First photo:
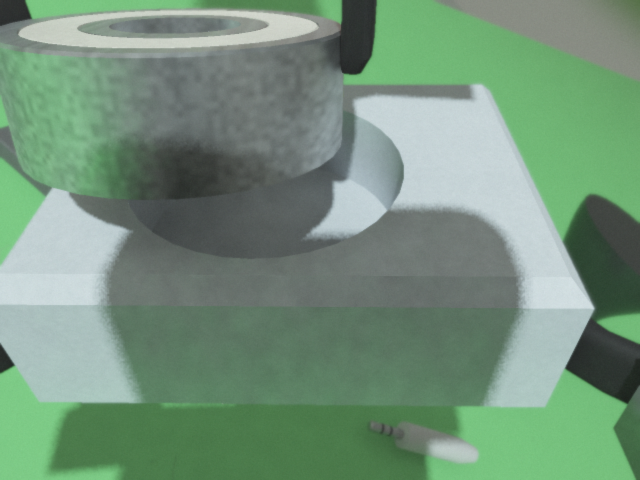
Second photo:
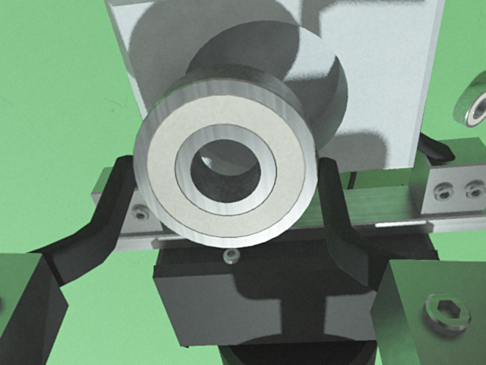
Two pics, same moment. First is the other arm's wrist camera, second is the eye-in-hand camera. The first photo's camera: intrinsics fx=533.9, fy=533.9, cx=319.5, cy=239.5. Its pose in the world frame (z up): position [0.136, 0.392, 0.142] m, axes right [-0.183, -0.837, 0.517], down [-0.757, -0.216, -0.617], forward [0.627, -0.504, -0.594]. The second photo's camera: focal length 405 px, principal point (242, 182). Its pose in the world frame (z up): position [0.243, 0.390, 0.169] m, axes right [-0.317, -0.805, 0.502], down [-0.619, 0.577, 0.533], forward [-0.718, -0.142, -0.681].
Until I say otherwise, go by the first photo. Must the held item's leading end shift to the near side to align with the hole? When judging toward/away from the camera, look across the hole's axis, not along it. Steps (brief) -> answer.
The first photo: leading end at (189, 136), hole at (266, 164)
The second photo: leading end at (229, 147), hole at (264, 104)
Let g be the gap along the axis, d the offset away from the first photo's camera, and s the offset to the right in the first photo
s ≈ -8.8 mm
In the first photo it looks 3.8 mm out along the axis: 0.84 g + 0.55 d + 0.04 s = 3.8
In the second photo it looks 8.6 mm out along the axis: 0.5 g - 0.83 d - 0.24 s = 8.6
Solving: g = 7.2 mm, d = -3.5 mm
So: No

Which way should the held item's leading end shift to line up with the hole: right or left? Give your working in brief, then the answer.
Leading end at (189, 136), hole at (266, 164)
Gap along the axis ≈ 7.2 mm
Pushed straight in, it lands at (199, 188)
Its miss has a component of 69.8 px left
Scale that way ≈ 7.97 px/mm
Offset = 69.8 / 7.97 = 8.8 mm
So: Right

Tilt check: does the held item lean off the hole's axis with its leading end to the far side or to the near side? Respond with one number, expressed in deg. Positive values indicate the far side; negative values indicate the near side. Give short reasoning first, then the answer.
If it were straight, the held item would be seen about 60° from end-on
It's seen about 73° from end-on
Its back end leans 73 - 60 = 13° to the far side, so its leading end points to the near side
So: -13

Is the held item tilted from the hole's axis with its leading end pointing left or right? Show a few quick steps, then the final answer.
Leading end at (189, 136)
10 mm back along its center line: (178, 44)
If it were straight, that would be at (172, 50)
The difference has a component of 6.1 px right
At about 9.87 px/mm, that's 6.1 / 9.87 = 0.6 mm
Its back end leans asin(0.6 / 10) = 3° that way, so its leading end points left
So: Left
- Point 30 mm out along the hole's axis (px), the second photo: (266, 200)
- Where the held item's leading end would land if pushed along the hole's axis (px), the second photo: (231, 128)

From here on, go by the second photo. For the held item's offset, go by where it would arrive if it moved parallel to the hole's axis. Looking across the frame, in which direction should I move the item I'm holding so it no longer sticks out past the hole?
To the right.
